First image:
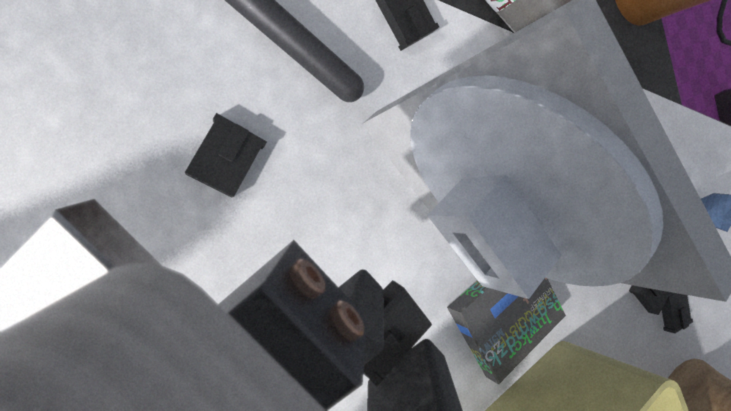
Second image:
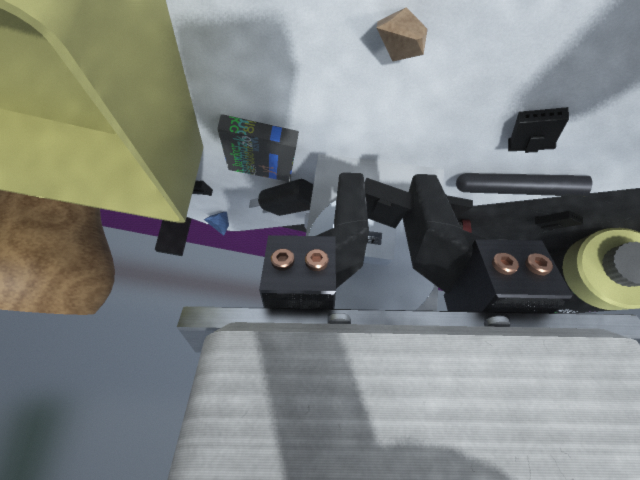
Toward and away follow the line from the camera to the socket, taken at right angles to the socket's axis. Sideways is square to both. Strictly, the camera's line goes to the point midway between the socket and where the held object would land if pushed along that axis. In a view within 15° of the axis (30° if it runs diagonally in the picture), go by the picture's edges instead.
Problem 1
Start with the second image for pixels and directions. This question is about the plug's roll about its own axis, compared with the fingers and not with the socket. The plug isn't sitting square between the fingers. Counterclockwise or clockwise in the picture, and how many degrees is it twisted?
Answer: Clockwise, 20°

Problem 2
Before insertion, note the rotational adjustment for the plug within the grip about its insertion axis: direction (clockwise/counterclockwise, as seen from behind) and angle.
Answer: Counterclockwise, 20°

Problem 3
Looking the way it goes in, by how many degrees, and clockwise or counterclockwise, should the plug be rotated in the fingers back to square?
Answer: It should be rotated 20° counterclockwise back to square.

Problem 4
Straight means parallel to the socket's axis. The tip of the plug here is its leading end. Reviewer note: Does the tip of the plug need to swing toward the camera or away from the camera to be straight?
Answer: The tip needs to swing 3° away from the camera.

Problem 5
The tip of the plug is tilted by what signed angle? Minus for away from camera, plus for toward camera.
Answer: +3°

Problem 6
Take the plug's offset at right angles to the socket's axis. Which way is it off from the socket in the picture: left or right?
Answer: Right

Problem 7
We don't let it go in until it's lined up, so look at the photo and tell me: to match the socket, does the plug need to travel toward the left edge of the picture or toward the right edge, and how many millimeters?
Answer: Toward the left edge, 1 mm

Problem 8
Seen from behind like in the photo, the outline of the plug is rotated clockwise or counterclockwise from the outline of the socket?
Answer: clockwise

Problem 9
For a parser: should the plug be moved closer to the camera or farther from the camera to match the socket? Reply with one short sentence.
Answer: It should be moved closer to the camera.

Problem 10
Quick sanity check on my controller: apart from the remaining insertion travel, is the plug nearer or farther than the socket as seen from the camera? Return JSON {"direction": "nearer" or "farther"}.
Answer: {"direction": "farther"}

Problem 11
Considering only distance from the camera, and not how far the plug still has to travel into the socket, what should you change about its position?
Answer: Move it closer to the camera
